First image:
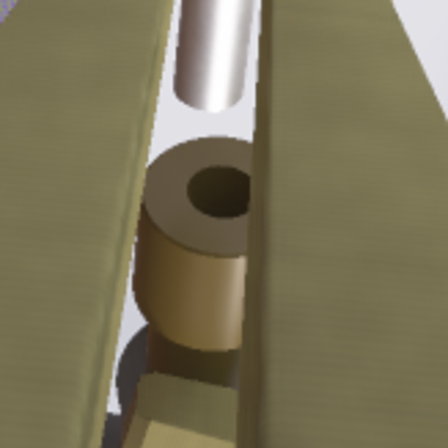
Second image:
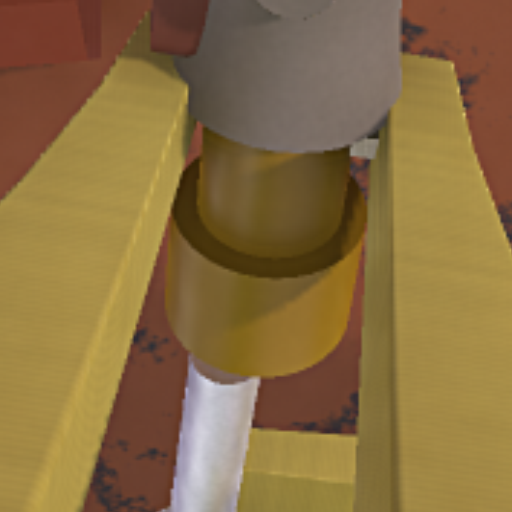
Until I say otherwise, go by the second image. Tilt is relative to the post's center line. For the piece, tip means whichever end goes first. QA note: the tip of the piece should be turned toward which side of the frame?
Left
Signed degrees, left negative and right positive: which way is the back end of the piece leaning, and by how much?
-2°
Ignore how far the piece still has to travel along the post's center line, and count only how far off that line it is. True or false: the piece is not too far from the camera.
True
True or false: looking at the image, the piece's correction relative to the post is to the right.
False
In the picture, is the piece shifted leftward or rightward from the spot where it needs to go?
It's shifted rightward.
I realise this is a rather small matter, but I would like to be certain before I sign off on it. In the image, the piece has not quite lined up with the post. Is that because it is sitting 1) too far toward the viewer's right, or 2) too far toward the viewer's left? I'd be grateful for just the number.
1
